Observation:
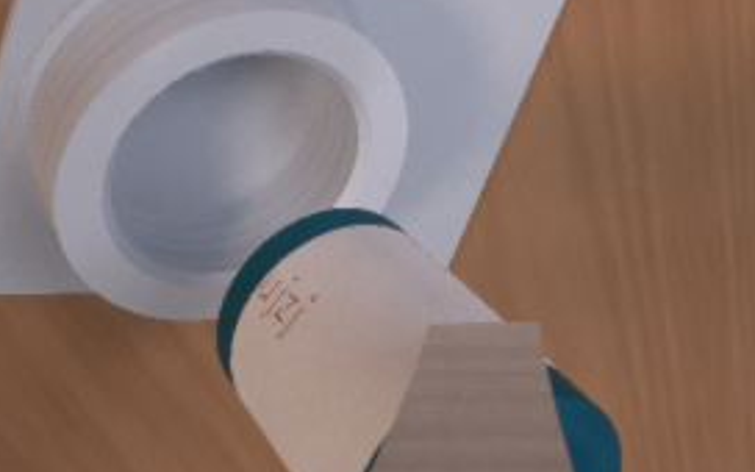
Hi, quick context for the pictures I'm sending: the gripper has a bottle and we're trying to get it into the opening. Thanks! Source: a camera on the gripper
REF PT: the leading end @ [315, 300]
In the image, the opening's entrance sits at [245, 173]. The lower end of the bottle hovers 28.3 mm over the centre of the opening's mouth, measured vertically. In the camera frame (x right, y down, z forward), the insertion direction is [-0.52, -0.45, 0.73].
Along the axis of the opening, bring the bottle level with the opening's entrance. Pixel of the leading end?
[242, 183]
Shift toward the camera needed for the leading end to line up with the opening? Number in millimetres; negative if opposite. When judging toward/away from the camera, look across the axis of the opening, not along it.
1.2
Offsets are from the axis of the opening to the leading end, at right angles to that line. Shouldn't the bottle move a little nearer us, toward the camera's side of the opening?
Yes
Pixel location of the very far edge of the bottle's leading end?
[353, 357]
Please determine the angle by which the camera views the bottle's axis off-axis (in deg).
41 degrees
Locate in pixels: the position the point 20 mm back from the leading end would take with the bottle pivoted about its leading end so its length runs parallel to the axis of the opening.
[381, 406]
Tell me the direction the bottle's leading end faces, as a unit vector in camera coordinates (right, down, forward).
[-0.56, -0.31, 0.76]
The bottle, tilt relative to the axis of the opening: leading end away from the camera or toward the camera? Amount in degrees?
Away, 6 degrees
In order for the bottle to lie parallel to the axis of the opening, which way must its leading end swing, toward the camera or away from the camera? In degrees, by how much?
Toward, 6 degrees
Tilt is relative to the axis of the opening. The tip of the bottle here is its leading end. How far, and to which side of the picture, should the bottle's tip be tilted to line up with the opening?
6° to the right
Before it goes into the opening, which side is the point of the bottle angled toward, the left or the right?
It's angled toward the left.
